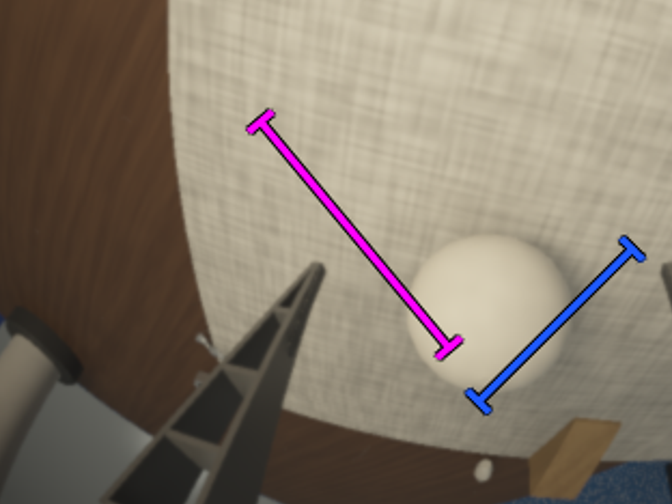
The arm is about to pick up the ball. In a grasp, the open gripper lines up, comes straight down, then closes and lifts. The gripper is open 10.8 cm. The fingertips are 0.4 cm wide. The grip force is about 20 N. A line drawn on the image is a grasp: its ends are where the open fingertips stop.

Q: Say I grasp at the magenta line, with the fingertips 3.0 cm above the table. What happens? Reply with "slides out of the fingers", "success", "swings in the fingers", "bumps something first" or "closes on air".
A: bumps something first
